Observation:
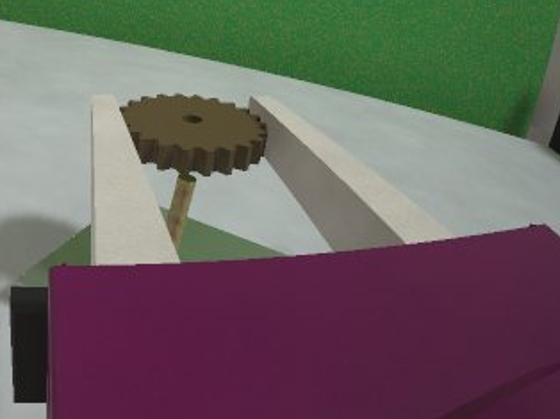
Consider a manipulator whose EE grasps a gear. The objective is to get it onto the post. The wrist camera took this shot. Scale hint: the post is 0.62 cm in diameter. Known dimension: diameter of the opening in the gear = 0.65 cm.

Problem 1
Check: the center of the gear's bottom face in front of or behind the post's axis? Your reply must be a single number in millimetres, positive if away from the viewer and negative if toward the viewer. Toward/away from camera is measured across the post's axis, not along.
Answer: 0.5
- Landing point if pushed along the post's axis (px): (181, 175)
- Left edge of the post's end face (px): (178, 175)
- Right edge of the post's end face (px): (196, 179)
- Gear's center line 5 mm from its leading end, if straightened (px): (193, 126)

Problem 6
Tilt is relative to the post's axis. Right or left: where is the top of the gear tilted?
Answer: left

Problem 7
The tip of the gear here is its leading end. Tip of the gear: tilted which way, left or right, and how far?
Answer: 6° to the right
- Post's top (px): (187, 177)
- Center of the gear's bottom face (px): (189, 141)

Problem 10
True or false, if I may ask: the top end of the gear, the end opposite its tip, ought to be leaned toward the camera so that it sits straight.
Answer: False

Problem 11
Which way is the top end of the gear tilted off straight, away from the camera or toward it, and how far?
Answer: Toward the camera, 4 degrees
